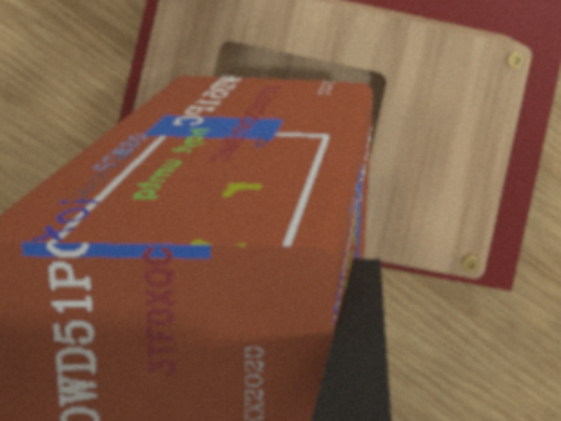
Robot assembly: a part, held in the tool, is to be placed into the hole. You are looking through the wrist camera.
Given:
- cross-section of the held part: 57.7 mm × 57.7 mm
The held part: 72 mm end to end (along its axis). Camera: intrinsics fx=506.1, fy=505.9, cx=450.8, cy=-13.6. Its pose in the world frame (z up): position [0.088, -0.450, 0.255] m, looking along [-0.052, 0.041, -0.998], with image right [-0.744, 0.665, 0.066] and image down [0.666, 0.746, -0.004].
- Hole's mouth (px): (287, 139)
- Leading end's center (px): (273, 168)
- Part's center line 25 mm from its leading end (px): (246, 220)
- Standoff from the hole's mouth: 20.5 mm
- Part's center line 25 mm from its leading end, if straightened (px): (245, 203)
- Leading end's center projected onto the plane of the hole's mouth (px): (290, 147)
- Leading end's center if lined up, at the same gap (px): (269, 159)

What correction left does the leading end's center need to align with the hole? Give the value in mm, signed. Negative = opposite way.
+1.2

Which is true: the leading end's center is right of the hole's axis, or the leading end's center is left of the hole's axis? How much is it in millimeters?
1.2 mm right

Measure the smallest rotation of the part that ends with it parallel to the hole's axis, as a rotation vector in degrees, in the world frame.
[8, -7, 0]

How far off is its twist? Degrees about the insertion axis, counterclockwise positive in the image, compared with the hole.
+9

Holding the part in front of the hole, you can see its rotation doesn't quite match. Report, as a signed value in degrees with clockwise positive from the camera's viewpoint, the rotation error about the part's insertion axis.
-9 degrees

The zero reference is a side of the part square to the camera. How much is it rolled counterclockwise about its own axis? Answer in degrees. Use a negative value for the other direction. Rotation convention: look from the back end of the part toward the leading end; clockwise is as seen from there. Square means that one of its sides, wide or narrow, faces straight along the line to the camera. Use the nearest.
+24

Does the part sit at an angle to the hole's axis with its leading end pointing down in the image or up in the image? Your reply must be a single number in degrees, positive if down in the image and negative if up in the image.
-11

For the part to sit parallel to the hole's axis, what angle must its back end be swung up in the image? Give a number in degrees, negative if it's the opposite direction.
+11

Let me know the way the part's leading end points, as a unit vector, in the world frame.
[-0.12, -0.14, -0.98]

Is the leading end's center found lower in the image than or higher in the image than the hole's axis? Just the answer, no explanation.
Lower

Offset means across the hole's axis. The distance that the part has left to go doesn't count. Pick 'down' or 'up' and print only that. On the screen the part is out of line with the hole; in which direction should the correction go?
up
